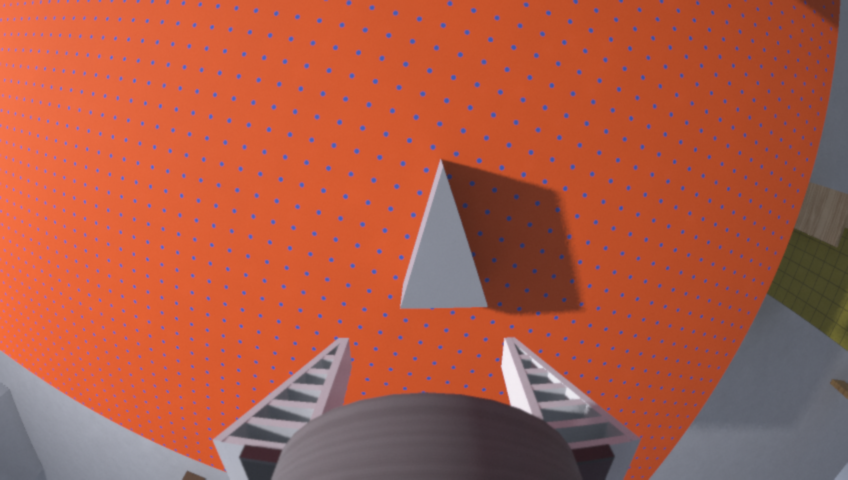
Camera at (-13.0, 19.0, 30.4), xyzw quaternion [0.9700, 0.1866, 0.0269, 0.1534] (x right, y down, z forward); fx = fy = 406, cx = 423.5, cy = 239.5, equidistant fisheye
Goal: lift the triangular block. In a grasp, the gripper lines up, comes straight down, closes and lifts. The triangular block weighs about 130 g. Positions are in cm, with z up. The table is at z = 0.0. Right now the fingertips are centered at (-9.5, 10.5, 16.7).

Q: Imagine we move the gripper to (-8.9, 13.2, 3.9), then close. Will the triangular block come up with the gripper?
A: Yes
